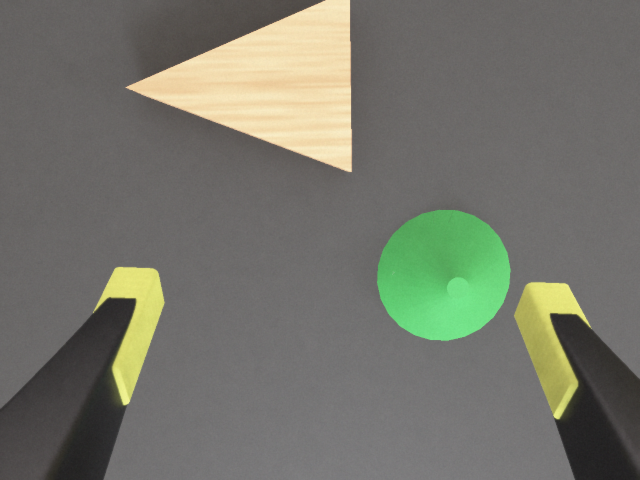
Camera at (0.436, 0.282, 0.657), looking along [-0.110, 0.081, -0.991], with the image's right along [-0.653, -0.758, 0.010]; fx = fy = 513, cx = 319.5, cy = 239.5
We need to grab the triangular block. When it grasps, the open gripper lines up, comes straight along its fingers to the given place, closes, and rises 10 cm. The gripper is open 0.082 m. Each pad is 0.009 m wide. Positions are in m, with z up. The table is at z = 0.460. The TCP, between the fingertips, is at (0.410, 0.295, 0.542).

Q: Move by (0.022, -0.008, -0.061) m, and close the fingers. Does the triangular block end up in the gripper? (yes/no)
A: no

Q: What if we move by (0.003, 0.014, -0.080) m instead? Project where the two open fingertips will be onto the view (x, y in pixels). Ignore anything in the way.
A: (191, 256) and (405, 264)
